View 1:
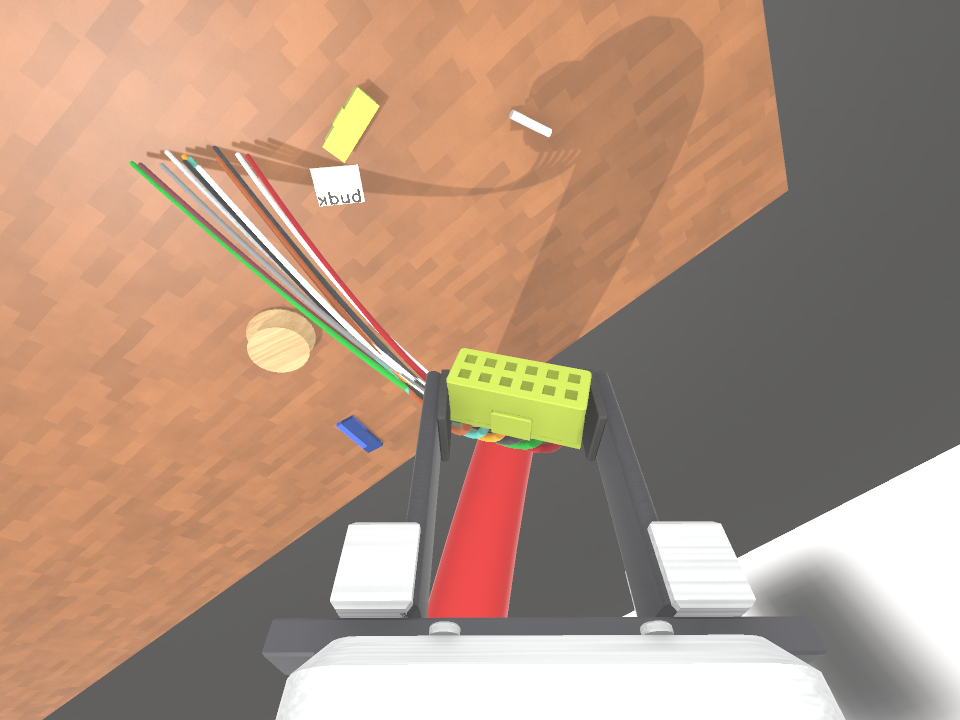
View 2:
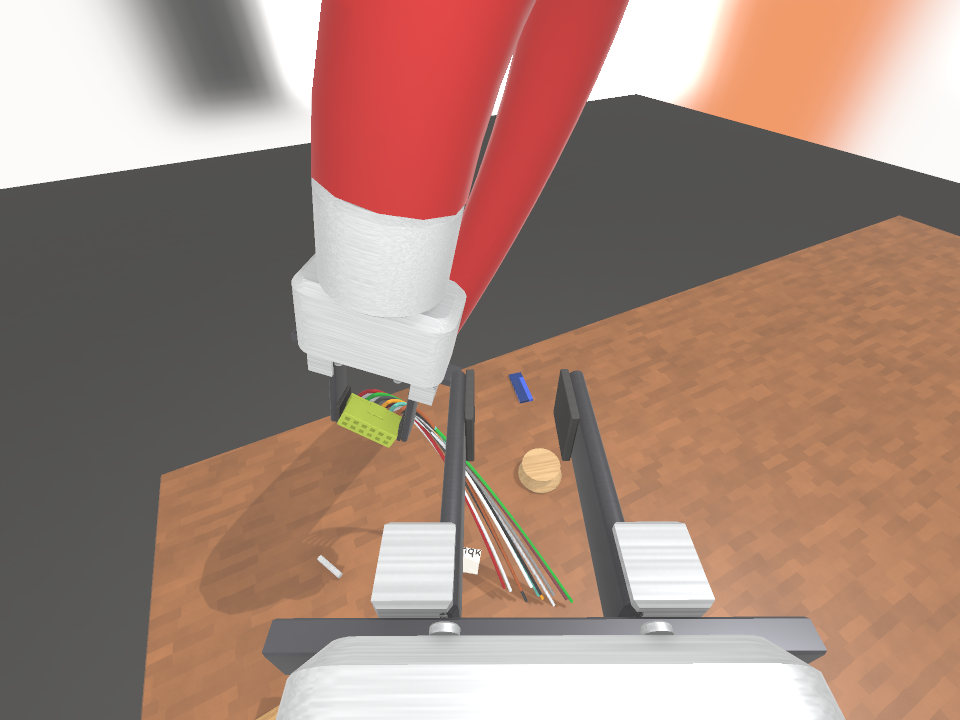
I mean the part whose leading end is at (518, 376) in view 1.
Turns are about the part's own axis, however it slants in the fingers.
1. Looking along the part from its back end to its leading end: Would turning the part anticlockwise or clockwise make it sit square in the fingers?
Clockwise
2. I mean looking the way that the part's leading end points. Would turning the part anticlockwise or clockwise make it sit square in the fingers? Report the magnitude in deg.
16.6 degrees clockwise
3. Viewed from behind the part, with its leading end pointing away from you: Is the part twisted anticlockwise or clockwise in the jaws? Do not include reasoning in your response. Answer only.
Anticlockwise
